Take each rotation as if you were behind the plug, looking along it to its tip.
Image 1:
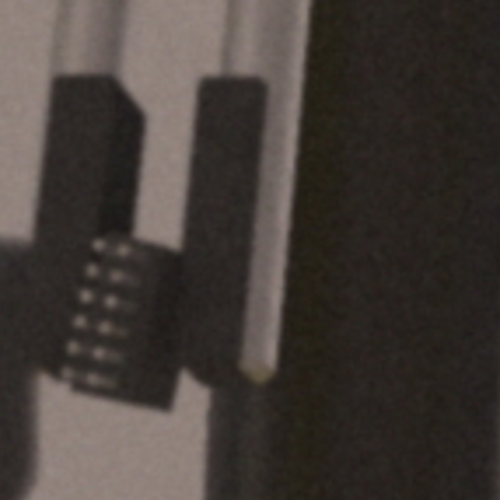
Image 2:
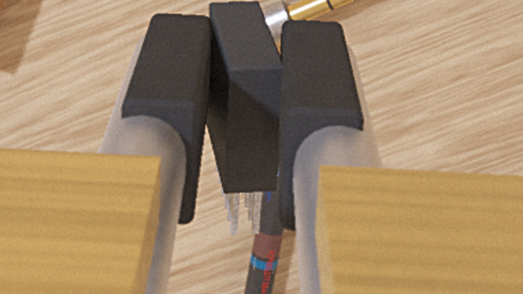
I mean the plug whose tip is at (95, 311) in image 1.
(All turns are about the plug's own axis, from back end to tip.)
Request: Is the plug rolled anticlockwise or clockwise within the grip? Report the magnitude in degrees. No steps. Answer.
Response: Anticlockwise, 11°
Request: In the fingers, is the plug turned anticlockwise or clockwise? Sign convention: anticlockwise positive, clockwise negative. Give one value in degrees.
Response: 11
